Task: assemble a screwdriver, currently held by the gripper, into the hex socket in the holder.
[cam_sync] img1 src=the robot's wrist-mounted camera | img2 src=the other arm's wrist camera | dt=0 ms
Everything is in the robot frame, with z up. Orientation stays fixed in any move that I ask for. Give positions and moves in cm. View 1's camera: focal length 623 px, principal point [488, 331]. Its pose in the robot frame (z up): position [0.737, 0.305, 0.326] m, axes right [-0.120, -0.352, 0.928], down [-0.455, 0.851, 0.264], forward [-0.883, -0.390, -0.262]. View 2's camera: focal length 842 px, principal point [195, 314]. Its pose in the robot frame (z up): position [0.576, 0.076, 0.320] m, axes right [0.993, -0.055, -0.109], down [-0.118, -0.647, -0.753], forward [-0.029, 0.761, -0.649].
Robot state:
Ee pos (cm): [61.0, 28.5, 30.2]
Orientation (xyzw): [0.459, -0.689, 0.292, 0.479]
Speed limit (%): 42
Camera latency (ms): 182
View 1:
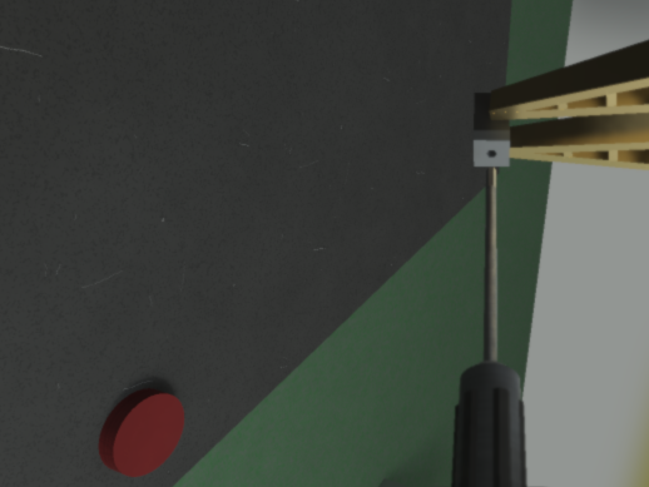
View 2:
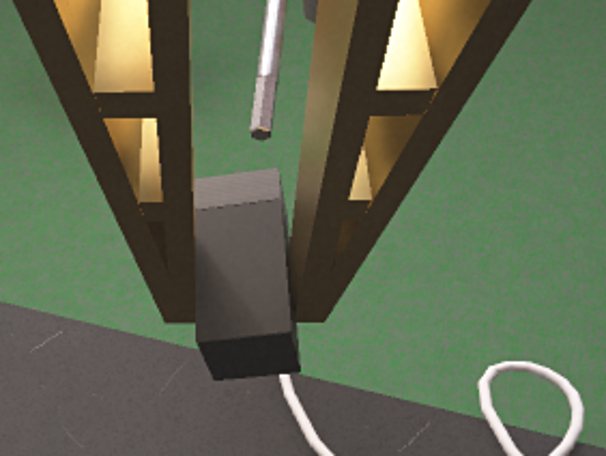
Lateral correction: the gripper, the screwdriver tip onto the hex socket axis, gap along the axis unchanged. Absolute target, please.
[60.7, 28.5, 30.2]
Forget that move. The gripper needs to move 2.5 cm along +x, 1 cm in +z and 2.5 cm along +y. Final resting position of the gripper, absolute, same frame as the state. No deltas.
[63.5, 31.0, 31.2]
